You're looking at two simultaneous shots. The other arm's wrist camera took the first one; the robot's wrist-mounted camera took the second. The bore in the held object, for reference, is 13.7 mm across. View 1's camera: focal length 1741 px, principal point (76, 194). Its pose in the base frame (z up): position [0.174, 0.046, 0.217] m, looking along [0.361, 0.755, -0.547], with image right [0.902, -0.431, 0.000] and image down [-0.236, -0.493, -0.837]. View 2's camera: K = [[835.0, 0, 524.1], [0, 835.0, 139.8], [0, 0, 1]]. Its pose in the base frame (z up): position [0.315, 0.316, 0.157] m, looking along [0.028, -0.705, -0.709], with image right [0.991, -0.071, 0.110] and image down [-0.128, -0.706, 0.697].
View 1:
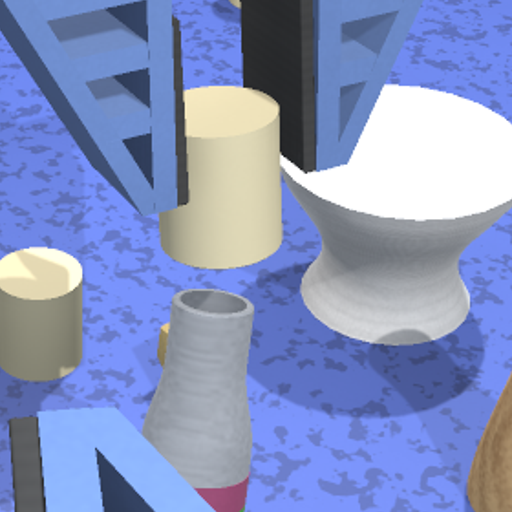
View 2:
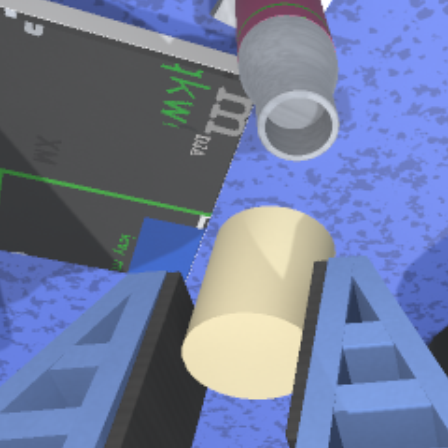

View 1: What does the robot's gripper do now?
Swing the held object's rear end 8° right and 12° away from the camera, pivoting on its leading end. Move the held object 13.7 mm away from the camera. Then guide it straight on.
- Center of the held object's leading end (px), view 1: (221, 240)
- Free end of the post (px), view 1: (213, 301)
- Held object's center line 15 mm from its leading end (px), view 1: (216, 145)
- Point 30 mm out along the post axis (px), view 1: (237, 109)
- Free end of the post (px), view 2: (299, 127)
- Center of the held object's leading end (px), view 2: (276, 248)
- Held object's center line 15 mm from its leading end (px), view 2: (259, 327)
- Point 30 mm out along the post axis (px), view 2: (317, 236)
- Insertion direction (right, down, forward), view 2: [-0.30, -0.47, 0.83]
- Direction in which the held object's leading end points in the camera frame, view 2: [-0.08, -0.60, 0.80]
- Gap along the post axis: 13.8 mm
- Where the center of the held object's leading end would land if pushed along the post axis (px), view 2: (271, 199)
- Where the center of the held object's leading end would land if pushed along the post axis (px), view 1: (209, 332)

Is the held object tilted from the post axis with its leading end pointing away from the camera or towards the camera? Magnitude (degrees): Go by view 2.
8° towards

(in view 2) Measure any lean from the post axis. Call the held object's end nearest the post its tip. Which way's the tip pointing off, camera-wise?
Toward the camera.

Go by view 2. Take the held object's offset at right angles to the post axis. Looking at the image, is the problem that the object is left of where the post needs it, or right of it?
It's left of it.
